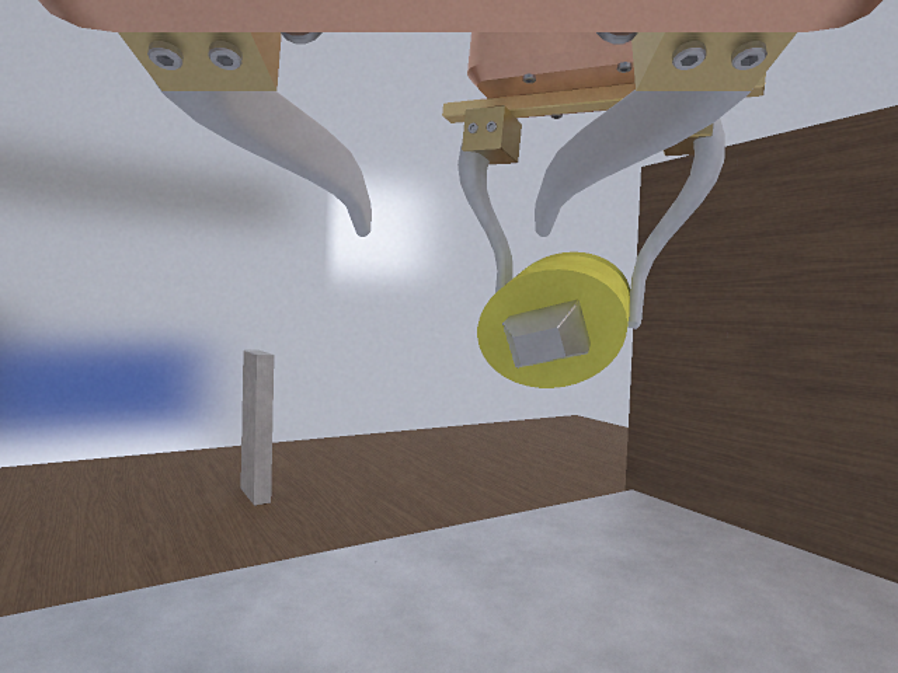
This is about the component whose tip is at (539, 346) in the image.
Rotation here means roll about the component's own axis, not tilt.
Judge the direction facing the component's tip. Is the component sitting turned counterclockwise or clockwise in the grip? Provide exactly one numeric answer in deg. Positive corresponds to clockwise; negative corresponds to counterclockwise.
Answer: -16
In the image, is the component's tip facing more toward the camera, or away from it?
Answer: Toward
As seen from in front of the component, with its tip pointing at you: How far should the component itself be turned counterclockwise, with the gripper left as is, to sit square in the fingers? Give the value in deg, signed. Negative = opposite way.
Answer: -16
